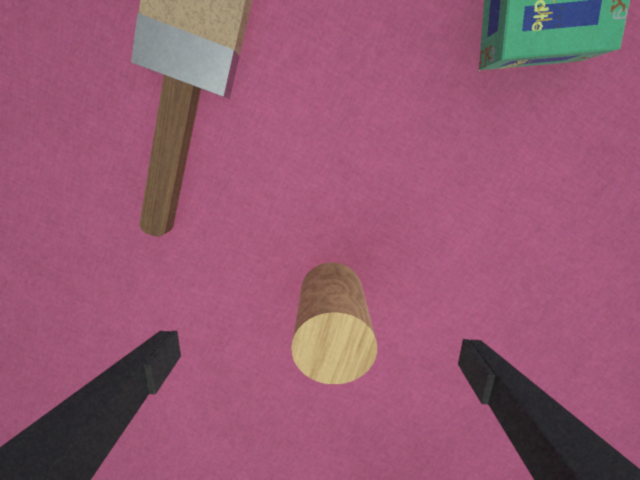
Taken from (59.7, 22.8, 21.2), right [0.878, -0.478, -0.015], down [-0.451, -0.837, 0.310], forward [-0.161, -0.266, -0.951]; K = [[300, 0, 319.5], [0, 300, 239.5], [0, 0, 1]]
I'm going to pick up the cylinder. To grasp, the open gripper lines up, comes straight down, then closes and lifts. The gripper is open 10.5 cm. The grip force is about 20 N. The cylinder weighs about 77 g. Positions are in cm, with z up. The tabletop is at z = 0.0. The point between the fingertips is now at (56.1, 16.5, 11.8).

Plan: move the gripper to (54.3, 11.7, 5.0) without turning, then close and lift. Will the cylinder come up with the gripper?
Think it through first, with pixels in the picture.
Open fingertips: (251, 342) and (415, 346)
Their height above the table: 5.0 cm
Way in: clear.
The fingers overlap it by 2.1 cm from their tips.
Width at the pads: 4.5 cm
Once gripped, the pads press on it about 15° from head-on.
Weight: about 77 g
Center of mass: (332, 315), 1.2 cm horizontally from the middle of where it's gripped
The pads can hold that.
Answer: Yes.
